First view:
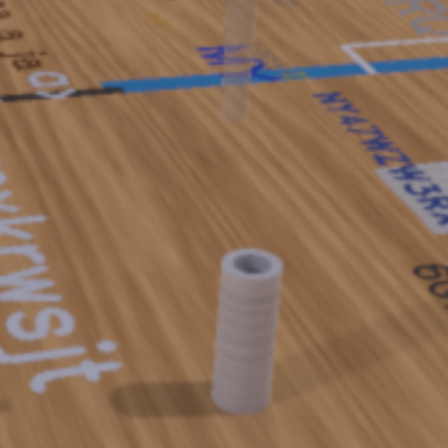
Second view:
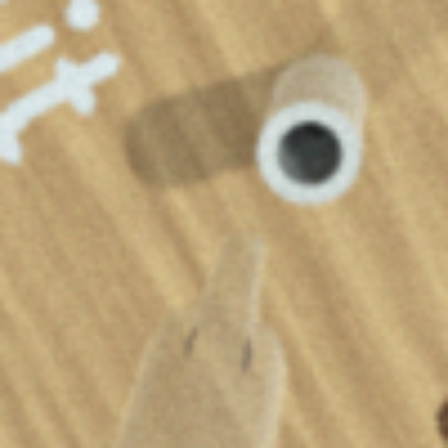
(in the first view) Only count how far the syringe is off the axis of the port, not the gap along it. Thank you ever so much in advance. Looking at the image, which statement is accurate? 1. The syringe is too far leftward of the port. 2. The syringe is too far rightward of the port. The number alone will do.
1
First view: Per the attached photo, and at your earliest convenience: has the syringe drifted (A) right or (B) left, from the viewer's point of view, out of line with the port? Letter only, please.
B
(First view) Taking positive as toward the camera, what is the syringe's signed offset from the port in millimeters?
+1.5 mm
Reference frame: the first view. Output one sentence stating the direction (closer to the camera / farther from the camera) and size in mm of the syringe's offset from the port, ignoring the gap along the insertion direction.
The syringe is 1.5 mm closer to the camera.
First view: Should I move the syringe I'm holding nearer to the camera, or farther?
I should move it farther.
